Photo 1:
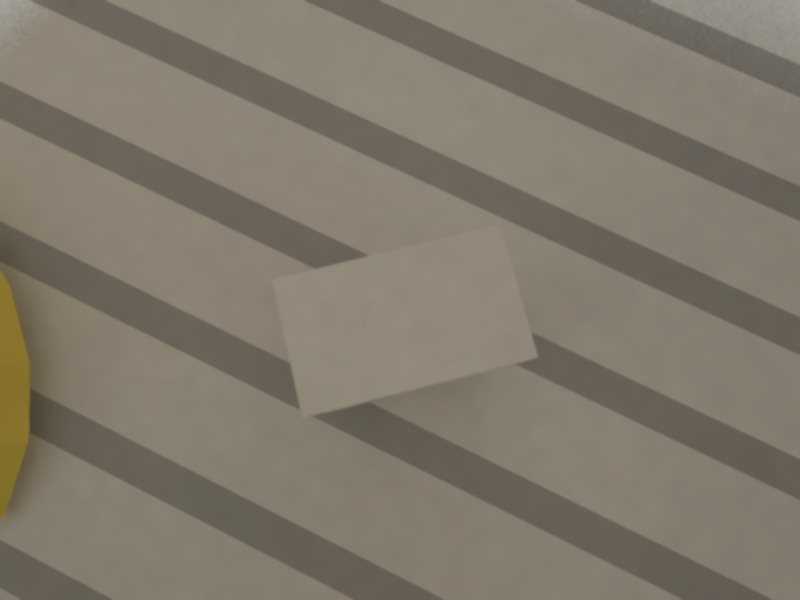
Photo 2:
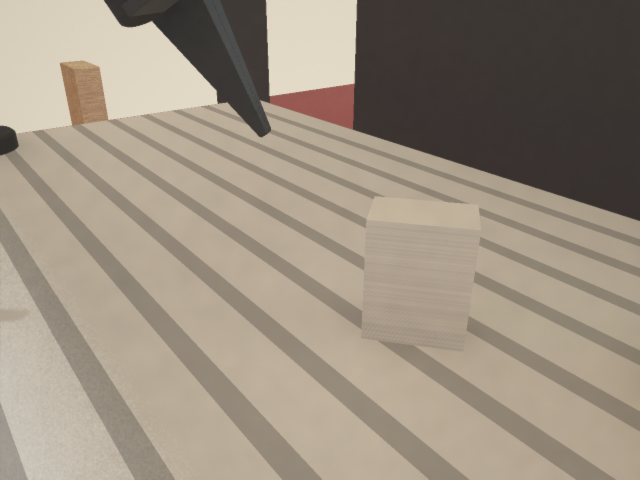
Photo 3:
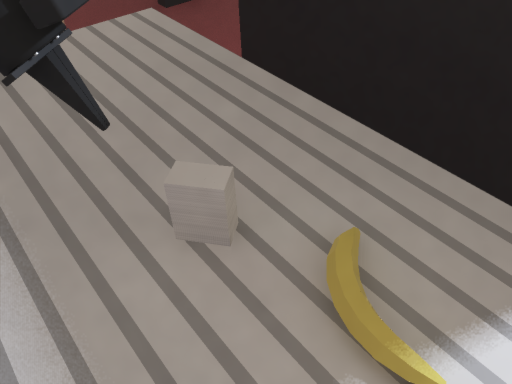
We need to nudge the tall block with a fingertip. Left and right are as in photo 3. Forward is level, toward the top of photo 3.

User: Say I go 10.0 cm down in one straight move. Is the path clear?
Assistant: Yes
